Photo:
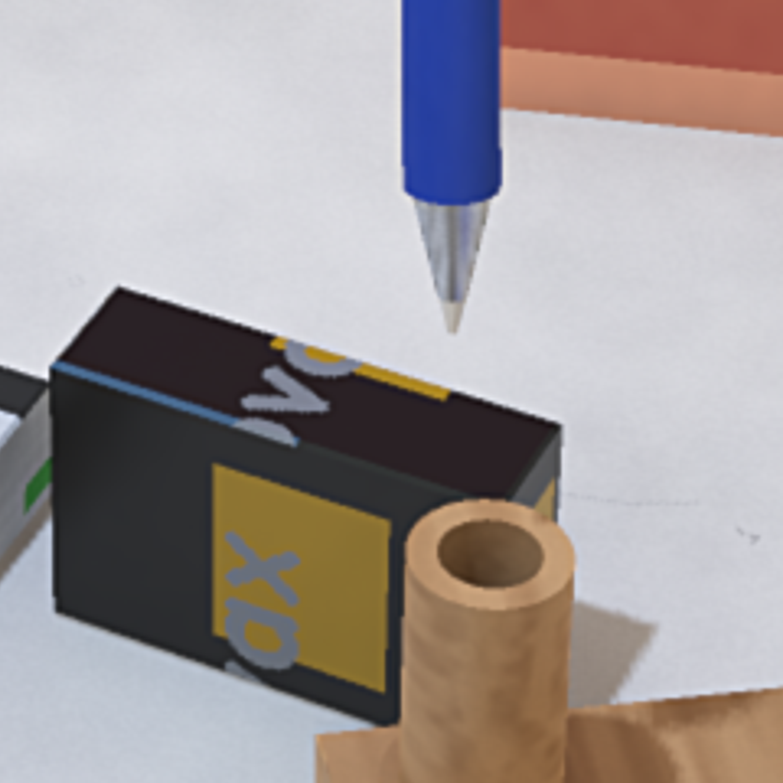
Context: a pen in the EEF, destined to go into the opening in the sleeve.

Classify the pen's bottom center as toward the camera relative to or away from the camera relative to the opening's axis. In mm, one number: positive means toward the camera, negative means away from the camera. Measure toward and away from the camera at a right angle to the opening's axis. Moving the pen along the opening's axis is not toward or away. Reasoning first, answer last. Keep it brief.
Bottom at [452, 332], opening at [490, 553]
Gap along the axis ≈ 27.8 mm
Pushed straight in, it lands at [444, 549]
Its miss has a component of 1.5 px away from the camera
Scale that way ≈ 6.44 px/mm
Offset = 1.5 / 6.44 = 0.2 mm
=> -0.2

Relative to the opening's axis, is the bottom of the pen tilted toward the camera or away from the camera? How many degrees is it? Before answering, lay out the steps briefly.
If it were straight, the pen would be seen about 52° from end-on
It's seen about 64° from end-on
Its top leans 64 - 52 = 12° away from the camera, so its bottom points toward the camera
=> Toward, 12°

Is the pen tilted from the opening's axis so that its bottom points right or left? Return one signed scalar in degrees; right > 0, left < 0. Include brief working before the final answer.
Bottom at [452, 332]
30 mm back along its center line: [451, 51]
If it were straight, that would be at [461, 83]
The difference has a component of 12.3 px left
At about 10.58 px/mm, that's 12.3 / 10.58 = 1.2 mm
Its top leans asin(1.2 / 30) = 2° that way, so its bottom points right
=> 2

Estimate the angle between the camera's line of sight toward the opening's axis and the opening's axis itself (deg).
50°

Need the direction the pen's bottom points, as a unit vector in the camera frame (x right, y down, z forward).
[0.07, 0.94, 0.33]

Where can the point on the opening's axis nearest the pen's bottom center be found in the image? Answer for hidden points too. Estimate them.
[499, 337]
